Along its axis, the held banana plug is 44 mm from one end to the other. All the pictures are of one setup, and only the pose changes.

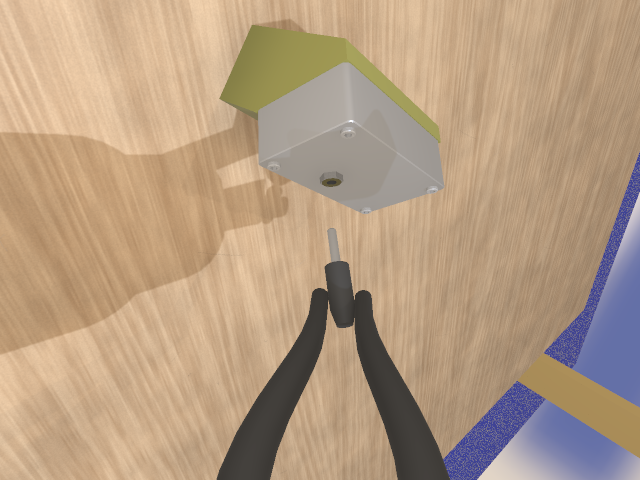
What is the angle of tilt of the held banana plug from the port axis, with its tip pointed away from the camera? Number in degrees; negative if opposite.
10

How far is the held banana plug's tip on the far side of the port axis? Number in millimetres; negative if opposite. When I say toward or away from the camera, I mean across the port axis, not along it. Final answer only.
-1
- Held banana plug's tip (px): (331, 229)
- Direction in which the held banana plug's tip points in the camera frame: [-0.11, -0.88, 0.47]
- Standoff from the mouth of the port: 23 mm

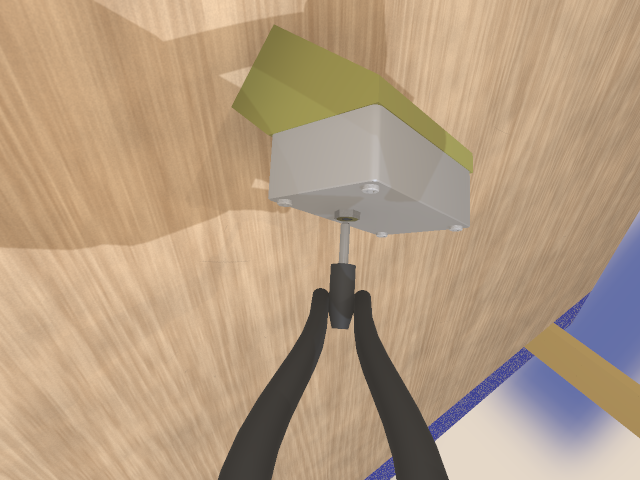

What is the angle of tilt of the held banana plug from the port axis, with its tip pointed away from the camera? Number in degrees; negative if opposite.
2

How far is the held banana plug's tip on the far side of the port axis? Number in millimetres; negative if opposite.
2
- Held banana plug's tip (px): (345, 223)
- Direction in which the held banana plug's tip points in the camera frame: [0.06, -0.98, 0.21]
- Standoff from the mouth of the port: 1 mm
